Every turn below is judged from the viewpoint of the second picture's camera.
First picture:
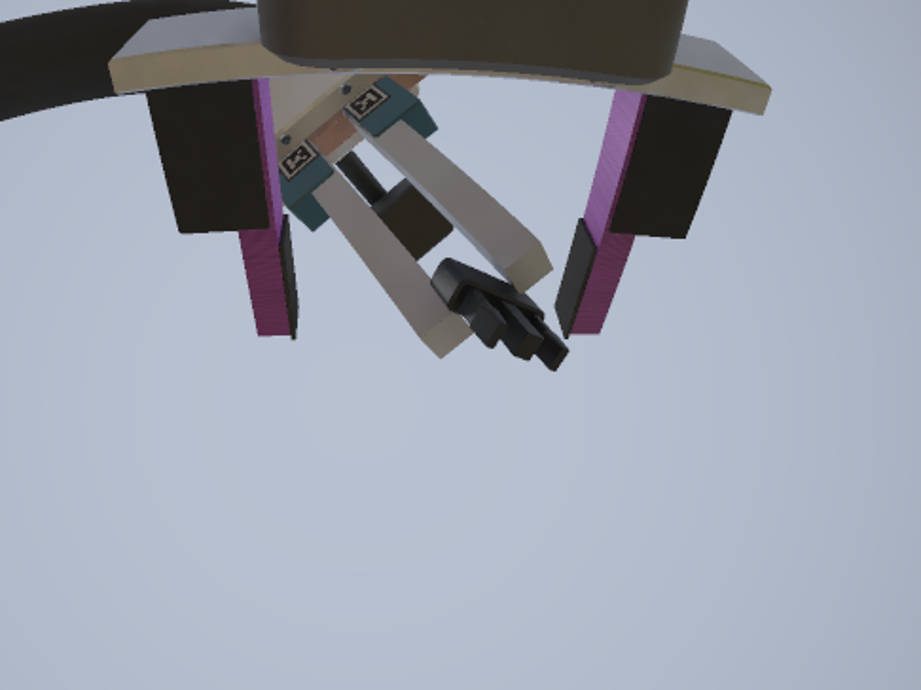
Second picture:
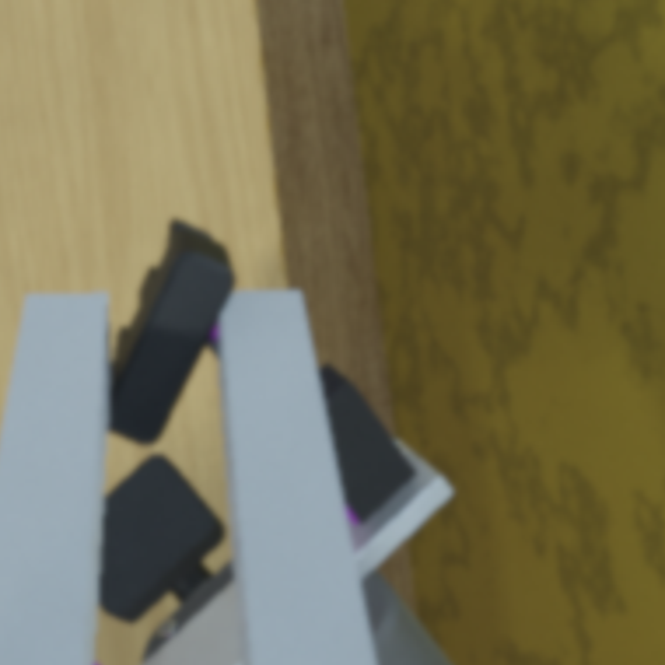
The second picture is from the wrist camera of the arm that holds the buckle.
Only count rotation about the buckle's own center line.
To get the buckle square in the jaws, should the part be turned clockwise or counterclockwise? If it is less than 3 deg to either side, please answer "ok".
counterclockwise
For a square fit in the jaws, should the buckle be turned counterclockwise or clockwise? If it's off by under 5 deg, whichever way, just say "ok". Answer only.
counterclockwise
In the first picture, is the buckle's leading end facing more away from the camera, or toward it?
toward
